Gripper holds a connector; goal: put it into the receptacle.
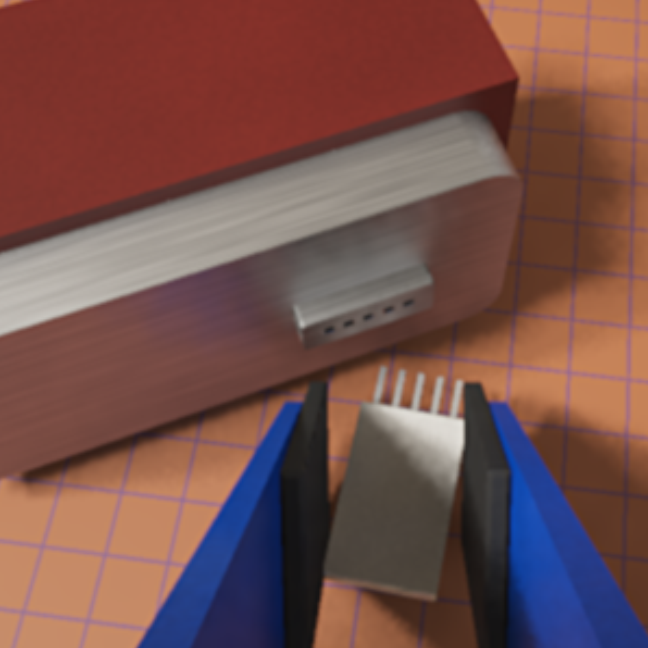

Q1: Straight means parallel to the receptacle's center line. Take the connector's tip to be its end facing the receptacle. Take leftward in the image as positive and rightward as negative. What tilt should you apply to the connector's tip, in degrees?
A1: 32°

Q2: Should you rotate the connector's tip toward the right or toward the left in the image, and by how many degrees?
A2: Toward the left, 32°

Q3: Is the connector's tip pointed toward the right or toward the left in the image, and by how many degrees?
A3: Toward the right, 32°

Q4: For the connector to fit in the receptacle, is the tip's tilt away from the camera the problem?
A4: Yes

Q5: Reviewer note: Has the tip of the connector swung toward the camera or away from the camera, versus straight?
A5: The tip has swung 6° away from the camera.

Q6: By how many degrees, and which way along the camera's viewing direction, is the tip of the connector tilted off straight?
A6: 6° away from the camera

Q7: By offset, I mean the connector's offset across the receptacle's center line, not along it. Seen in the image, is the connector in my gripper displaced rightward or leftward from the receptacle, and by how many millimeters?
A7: Rightward, 3.3 mm

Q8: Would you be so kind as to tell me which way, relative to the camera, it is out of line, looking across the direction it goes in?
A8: Away from the camera

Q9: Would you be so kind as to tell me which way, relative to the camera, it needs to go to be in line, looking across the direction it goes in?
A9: Toward the camera
